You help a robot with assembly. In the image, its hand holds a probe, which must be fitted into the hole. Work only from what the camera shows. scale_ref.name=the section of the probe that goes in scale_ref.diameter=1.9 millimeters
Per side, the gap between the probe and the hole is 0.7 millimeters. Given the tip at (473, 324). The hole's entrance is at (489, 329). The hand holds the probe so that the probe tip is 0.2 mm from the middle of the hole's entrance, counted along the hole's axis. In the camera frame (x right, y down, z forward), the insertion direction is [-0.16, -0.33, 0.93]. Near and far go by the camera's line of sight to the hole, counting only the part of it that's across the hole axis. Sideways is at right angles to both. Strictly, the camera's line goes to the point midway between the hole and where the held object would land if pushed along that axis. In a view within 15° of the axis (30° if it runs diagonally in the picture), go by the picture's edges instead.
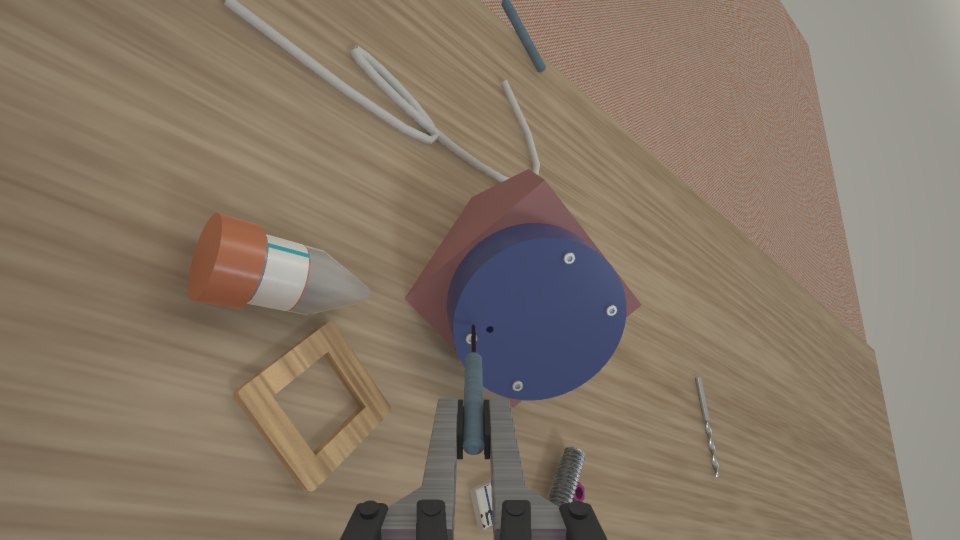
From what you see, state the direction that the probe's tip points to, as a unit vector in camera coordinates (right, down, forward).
[0.00, -0.35, 0.94]
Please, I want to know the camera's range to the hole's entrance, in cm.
24.2 cm
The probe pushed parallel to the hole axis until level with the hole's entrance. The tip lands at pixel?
(473, 324)
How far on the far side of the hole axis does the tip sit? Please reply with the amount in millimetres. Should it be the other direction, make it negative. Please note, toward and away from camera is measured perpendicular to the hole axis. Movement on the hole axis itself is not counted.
-5.6
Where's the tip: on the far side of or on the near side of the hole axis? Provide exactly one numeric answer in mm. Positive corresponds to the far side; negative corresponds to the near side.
-5.6
